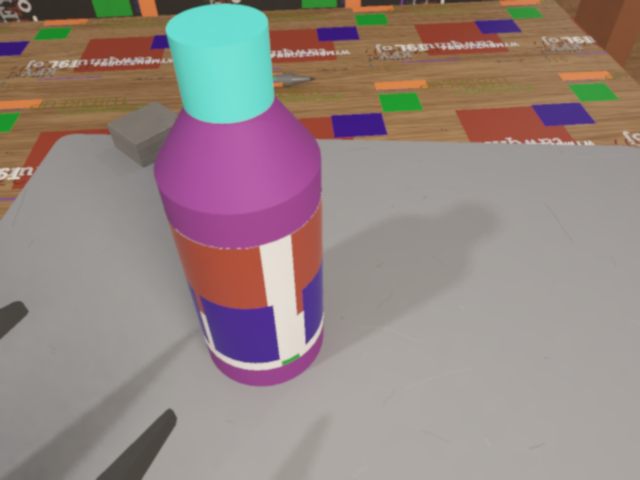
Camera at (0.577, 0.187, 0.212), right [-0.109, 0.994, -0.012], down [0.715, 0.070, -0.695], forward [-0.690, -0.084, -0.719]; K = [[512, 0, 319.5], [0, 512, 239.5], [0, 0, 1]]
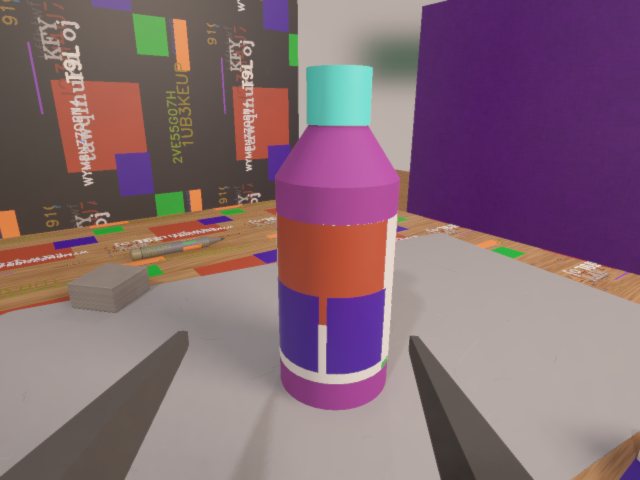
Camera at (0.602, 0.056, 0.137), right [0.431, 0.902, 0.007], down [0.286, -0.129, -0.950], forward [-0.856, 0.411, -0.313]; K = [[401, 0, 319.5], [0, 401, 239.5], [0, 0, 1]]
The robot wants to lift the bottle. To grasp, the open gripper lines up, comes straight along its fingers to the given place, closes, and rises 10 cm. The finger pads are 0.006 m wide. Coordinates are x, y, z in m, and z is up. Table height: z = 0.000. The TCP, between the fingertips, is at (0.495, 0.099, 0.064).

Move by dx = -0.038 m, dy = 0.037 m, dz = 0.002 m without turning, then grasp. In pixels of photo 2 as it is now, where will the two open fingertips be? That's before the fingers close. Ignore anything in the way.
(261, 273) and (424, 276)

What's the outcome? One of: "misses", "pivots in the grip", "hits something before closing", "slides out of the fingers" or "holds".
slides out of the fingers

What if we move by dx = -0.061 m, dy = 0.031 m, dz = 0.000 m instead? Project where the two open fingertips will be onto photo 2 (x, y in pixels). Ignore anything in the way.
(234, 262) and (382, 265)

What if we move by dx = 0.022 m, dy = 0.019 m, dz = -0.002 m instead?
(262, 364) and (502, 370)

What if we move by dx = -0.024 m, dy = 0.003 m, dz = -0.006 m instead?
(188, 318) and (375, 321)

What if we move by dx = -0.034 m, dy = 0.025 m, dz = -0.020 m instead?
(238, 326) and (403, 329)
